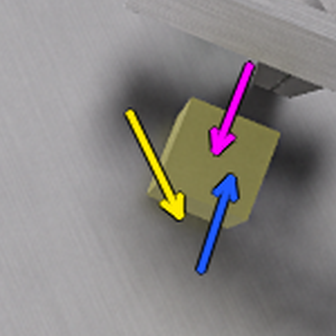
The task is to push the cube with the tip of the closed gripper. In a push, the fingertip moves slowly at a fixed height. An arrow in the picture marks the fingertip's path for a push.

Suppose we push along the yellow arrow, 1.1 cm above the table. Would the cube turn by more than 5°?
Yes.
